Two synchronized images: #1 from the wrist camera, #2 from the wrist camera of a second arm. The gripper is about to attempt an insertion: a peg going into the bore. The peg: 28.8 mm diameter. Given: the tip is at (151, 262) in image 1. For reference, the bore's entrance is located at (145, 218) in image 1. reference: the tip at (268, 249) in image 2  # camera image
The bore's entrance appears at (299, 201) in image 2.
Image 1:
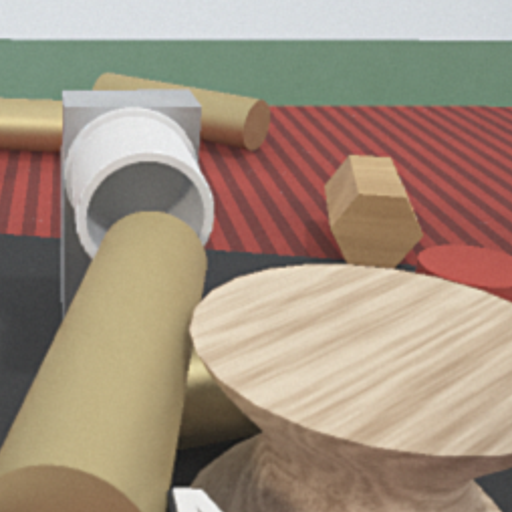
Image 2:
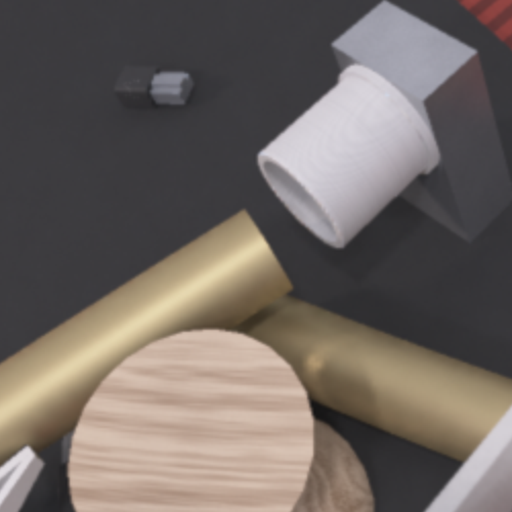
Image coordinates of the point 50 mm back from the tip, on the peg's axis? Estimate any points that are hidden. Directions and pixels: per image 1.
(123, 350)

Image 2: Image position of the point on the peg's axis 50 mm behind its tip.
(136, 333)

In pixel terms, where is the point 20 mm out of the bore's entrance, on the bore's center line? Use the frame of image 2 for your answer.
(253, 244)

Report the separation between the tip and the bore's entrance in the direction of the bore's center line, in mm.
16.6 mm

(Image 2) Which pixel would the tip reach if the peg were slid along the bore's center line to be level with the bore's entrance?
(305, 214)

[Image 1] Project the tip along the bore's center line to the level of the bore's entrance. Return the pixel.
(144, 239)

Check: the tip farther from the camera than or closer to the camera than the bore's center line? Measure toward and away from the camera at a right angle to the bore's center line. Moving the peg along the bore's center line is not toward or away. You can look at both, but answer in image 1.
Farther

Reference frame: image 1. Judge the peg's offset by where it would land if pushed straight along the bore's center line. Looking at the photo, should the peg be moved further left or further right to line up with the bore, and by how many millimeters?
Further right, 1.9 mm

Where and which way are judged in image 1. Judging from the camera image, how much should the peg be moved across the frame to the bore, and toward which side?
1.9 mm toward the right

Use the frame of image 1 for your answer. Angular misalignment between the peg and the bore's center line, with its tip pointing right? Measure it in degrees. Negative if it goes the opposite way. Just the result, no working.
13.0

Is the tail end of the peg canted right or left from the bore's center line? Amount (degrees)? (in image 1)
Left, 13.0 degrees

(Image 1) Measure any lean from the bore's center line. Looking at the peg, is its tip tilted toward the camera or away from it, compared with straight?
away

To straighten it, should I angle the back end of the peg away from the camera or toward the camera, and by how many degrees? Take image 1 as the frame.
Away from the camera, 5.0 degrees
